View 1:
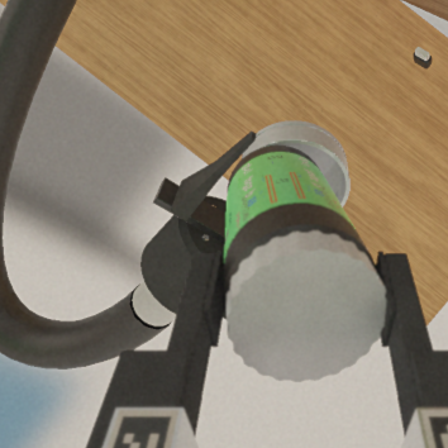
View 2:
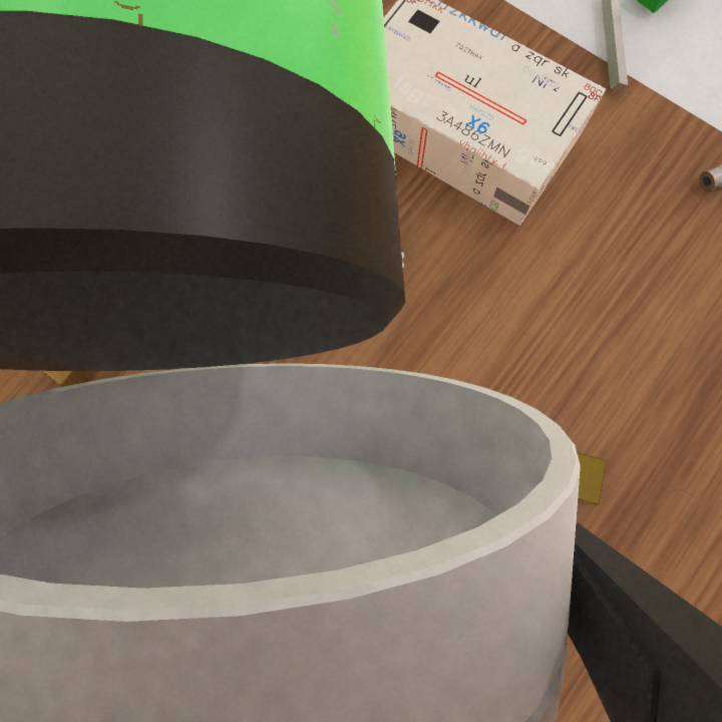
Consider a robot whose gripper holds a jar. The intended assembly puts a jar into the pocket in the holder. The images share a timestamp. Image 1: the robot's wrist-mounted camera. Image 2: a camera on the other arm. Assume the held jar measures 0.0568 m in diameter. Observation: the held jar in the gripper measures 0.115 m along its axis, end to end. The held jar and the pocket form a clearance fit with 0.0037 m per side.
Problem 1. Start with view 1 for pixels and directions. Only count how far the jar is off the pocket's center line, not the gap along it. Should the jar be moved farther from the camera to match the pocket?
Yes
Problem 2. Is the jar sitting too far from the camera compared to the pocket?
No
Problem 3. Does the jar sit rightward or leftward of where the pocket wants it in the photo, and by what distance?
Leftward, 10 mm
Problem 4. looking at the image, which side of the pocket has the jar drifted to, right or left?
left
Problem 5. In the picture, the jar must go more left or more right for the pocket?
More right
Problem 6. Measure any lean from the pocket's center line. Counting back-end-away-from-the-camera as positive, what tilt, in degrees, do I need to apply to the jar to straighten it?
16.4 degrees
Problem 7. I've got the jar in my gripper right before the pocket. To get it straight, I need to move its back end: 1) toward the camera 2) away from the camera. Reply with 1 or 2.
2
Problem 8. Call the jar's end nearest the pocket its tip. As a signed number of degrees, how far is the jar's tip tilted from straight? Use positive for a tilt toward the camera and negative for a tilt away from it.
-16.4°
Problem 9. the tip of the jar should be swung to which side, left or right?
right
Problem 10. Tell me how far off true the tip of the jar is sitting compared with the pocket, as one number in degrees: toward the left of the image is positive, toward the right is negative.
7.6°
